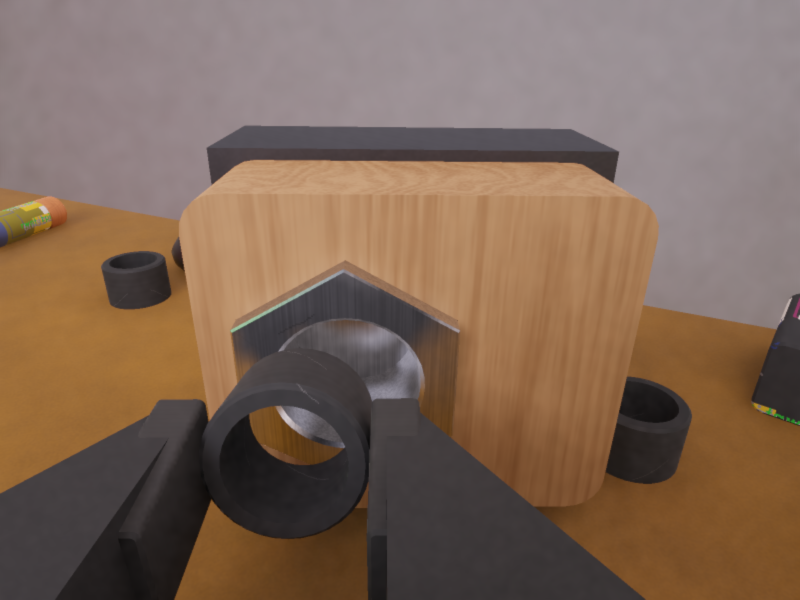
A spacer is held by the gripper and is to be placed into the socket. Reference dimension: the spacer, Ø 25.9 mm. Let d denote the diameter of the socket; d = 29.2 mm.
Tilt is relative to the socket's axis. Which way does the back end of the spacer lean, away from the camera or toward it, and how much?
Toward the camera, 13 degrees.
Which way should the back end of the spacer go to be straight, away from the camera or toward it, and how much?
Away from the camera, 13 degrees.
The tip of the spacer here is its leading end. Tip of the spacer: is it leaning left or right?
Right.
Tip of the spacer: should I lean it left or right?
Left.
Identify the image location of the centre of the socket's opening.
(347, 387)
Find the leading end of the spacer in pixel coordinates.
(302, 416)
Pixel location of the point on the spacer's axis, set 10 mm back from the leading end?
(293, 442)
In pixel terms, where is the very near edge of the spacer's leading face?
(314, 349)
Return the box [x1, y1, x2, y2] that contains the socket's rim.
[273, 322, 420, 444]
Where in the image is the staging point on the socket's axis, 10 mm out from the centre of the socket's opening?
(343, 418)
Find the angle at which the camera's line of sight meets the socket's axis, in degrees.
35
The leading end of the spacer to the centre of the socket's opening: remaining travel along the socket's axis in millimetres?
10 mm
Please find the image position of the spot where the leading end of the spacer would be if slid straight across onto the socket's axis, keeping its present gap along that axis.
(343, 417)
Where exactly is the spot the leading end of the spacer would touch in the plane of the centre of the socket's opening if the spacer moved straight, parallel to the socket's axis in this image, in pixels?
(309, 386)
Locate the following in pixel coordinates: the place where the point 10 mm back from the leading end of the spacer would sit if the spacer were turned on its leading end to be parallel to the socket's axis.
(294, 454)
